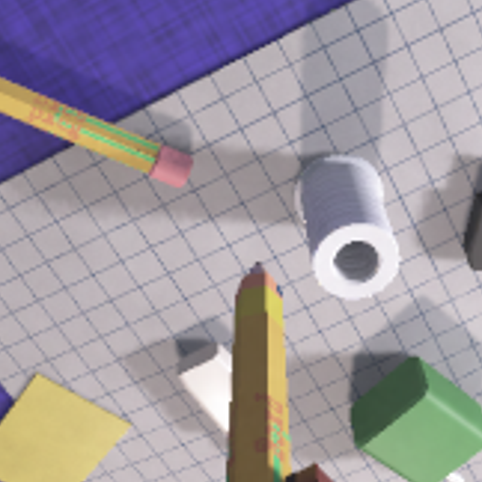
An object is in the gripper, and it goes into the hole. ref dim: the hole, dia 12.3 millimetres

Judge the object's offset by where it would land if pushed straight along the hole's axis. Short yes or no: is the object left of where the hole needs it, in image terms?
Yes

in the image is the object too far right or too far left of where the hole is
too far left

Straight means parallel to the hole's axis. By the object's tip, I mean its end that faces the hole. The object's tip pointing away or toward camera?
away

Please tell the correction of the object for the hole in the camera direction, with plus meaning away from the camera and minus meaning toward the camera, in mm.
+20 mm
